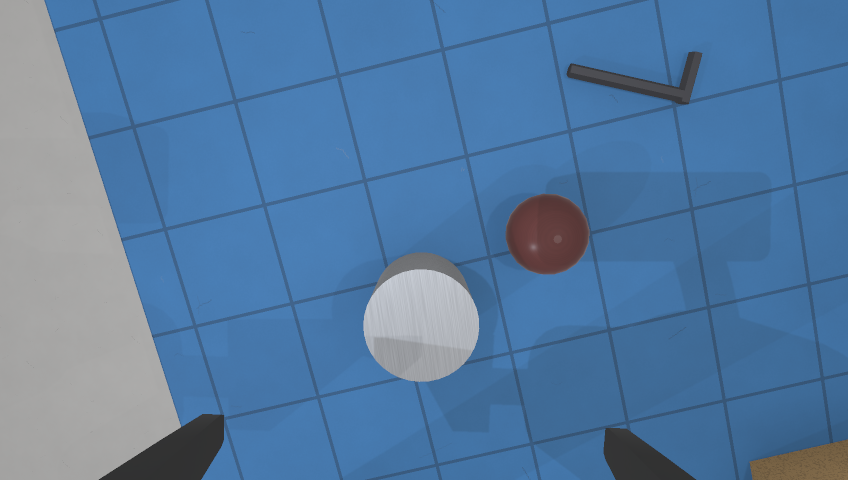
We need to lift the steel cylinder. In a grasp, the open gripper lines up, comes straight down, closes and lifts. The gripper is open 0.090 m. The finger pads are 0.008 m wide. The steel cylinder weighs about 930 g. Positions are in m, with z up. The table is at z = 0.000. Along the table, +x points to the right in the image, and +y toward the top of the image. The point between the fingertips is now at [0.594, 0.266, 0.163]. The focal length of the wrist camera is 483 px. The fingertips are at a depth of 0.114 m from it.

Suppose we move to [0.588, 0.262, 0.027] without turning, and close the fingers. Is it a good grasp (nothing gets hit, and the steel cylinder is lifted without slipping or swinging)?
Yes

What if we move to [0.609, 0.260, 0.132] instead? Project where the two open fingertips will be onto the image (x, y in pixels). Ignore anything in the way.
[315, 393] and [612, 404]

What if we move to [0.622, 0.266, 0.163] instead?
[343, 427] and [723, 440]

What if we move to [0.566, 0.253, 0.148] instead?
[146, 441] and [477, 452]

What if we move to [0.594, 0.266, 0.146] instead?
[250, 394] and [580, 406]
